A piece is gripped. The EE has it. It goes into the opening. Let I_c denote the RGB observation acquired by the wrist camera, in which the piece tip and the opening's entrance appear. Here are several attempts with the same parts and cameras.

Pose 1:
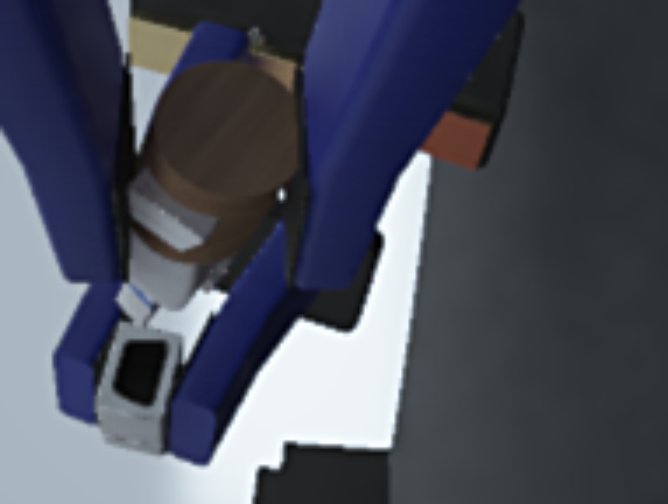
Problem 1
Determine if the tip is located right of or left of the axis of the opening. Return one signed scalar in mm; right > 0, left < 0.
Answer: 2.6

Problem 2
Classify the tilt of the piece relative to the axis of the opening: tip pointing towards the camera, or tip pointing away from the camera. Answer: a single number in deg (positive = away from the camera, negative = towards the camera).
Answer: 5

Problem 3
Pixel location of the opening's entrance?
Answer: (140, 369)

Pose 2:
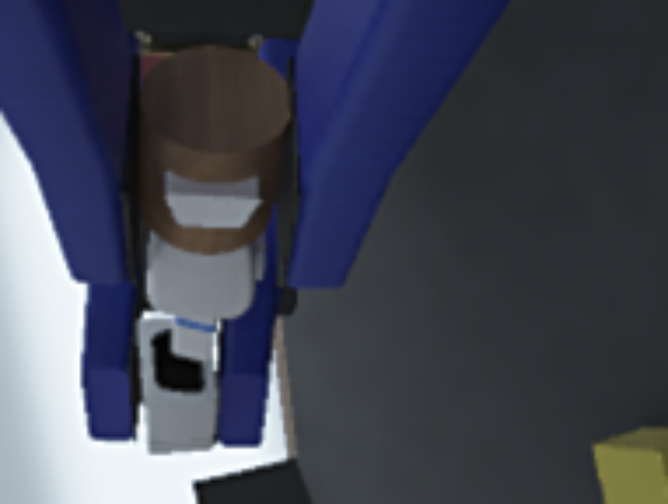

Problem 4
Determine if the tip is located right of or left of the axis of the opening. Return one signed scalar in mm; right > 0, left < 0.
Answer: 2.6

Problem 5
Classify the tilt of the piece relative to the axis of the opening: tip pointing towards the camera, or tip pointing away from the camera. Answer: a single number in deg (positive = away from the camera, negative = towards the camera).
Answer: -5

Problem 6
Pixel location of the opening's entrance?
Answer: (177, 359)

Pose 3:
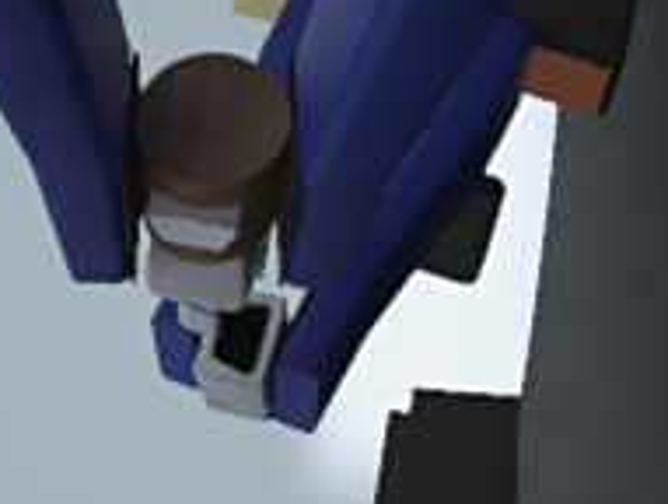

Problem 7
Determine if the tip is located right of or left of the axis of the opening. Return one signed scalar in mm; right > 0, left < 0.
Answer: -5.2

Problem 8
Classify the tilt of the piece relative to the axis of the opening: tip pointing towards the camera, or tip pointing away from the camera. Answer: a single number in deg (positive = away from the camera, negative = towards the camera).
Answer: -2

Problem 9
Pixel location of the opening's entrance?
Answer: (240, 334)

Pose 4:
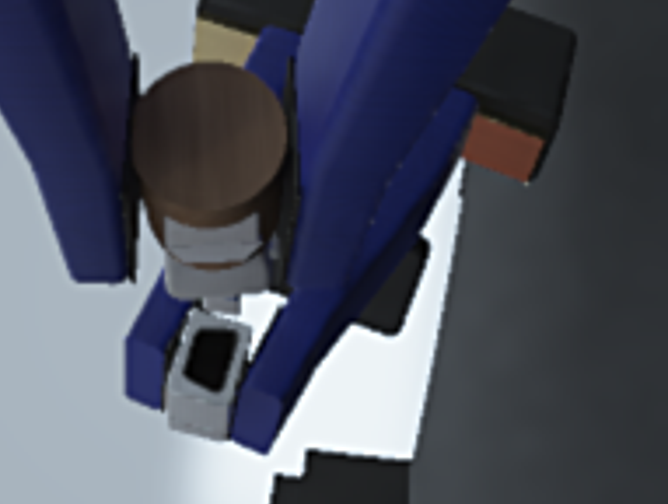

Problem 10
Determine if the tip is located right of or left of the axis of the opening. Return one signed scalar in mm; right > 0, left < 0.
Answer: 1.2

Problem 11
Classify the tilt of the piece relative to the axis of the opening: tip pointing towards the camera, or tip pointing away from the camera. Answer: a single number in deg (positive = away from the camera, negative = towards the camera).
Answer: 8

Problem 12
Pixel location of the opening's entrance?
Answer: (210, 357)

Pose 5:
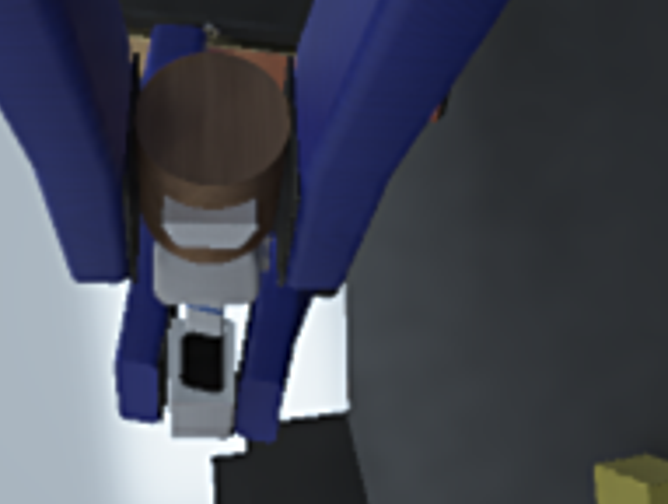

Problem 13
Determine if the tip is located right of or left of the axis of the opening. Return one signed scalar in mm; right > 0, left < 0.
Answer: 0.0

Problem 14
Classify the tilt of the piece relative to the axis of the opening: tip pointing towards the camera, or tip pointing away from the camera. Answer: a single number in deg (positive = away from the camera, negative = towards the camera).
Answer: 0

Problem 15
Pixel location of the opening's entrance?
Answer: (202, 359)

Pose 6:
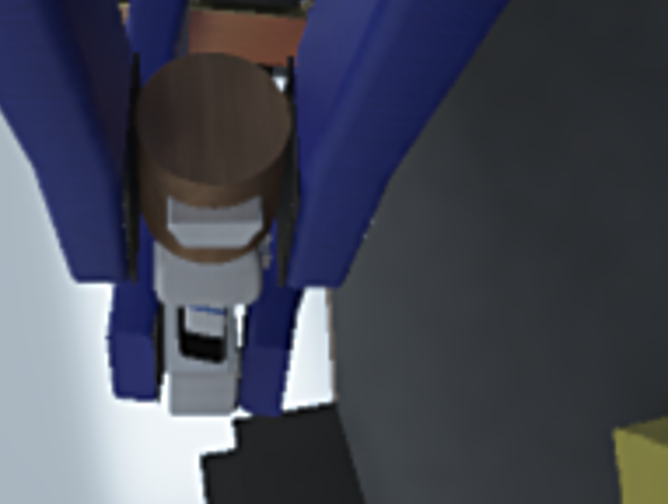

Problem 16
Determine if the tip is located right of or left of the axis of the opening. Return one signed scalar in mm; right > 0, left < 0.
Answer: 0.3

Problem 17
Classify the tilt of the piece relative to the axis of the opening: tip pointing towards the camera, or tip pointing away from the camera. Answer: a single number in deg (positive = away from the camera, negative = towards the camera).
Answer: 0

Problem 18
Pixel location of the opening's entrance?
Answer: (201, 327)

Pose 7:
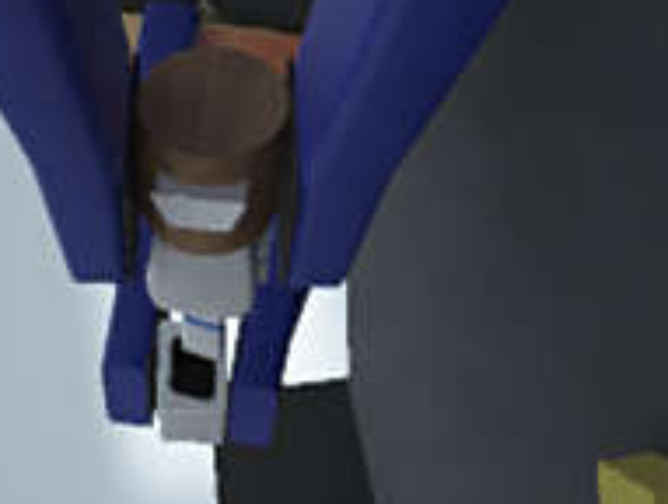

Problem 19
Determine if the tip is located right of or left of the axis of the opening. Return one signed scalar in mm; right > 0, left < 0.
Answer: 2.2

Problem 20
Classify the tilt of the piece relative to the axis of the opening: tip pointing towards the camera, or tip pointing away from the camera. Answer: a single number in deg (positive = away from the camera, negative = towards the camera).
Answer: -11

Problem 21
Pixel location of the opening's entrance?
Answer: (192, 365)

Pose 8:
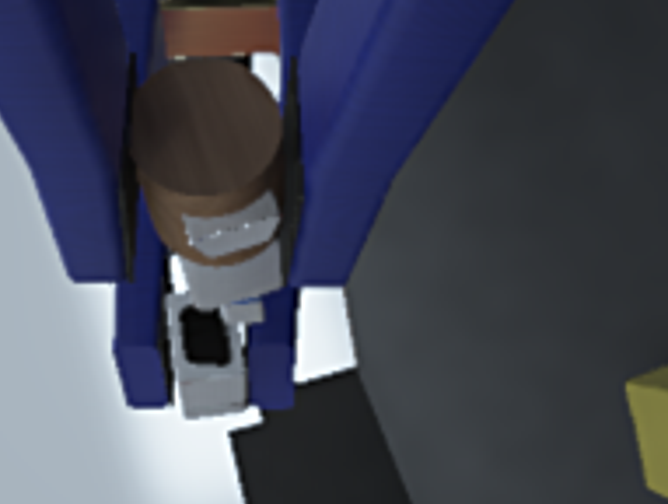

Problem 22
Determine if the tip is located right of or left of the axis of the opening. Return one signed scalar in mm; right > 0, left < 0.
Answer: 6.6

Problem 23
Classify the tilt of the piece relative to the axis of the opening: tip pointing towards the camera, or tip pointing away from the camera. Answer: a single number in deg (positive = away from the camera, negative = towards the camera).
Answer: 1

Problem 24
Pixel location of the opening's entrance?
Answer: (205, 332)
